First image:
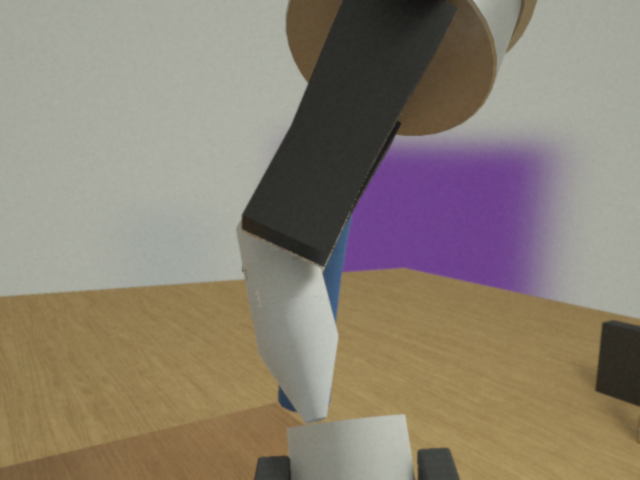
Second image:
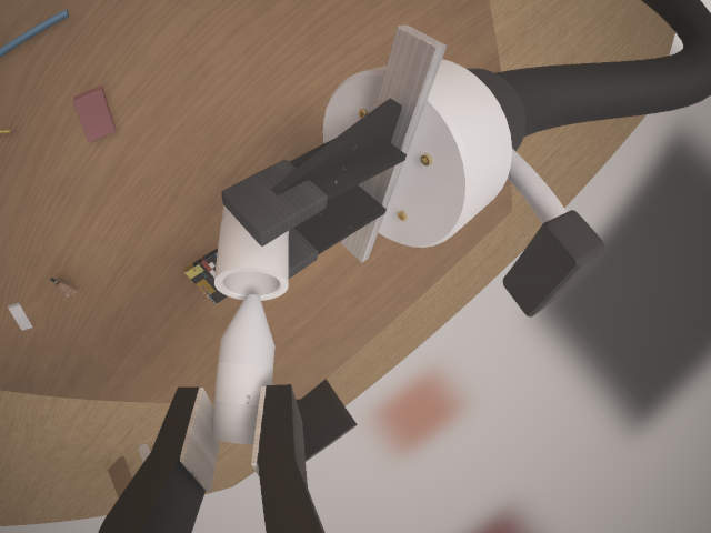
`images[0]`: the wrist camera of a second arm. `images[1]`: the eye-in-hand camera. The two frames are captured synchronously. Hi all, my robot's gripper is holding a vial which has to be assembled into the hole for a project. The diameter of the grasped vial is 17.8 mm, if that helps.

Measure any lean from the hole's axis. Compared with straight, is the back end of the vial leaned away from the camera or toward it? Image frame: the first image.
Away from the camera

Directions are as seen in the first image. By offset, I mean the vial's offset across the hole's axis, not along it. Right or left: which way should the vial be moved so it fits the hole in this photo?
right

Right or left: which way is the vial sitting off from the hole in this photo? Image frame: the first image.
left

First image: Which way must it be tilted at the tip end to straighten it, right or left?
left
